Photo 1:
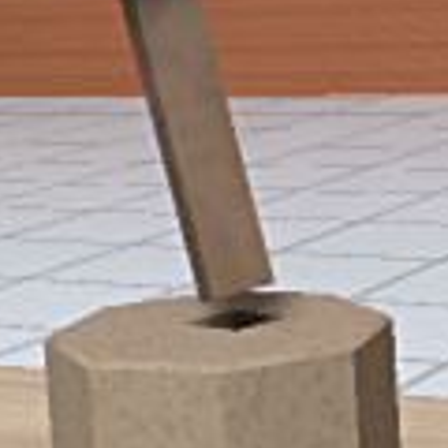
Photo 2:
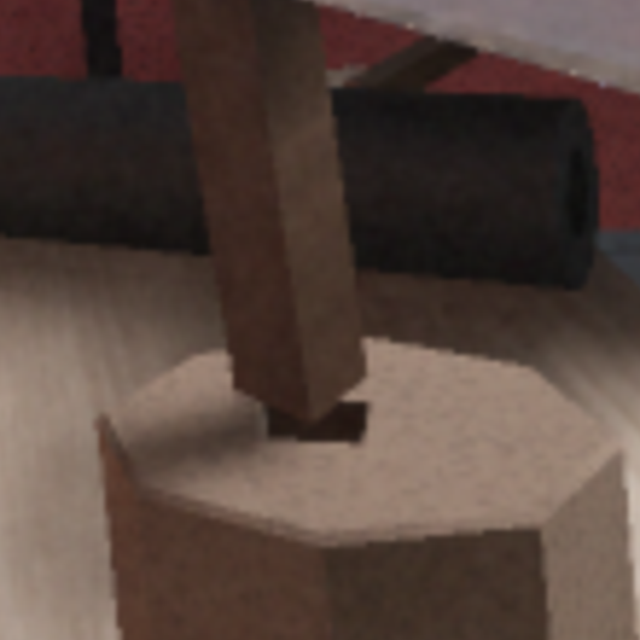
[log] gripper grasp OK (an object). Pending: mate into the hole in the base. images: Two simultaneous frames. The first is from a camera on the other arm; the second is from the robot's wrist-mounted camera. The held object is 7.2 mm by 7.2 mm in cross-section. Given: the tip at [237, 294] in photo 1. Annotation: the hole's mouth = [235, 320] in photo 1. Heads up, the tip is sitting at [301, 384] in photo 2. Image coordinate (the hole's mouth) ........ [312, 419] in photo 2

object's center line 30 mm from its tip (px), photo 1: [168, 32]
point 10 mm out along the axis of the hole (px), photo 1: [229, 231]
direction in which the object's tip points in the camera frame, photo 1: [0.25, 0.96, -0.07]
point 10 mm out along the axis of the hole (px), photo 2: [300, 295]
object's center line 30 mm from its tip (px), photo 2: [250, 45]
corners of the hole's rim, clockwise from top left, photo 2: [264, 397], [370, 402], [363, 444], [252, 438]
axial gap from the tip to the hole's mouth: 2.8 mm
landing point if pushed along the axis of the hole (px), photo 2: [304, 419]
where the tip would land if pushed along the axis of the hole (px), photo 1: [239, 319]

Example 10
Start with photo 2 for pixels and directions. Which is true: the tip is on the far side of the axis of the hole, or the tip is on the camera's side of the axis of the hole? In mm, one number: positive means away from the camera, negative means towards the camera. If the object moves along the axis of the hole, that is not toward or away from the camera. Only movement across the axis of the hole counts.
0.1

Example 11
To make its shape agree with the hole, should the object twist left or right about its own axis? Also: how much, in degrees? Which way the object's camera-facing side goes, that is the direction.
right, 31°

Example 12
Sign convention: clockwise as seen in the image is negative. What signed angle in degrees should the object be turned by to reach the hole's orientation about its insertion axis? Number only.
31

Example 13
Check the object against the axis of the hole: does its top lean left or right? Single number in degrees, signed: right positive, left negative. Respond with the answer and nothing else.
-2

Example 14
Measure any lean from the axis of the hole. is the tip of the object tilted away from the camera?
yes
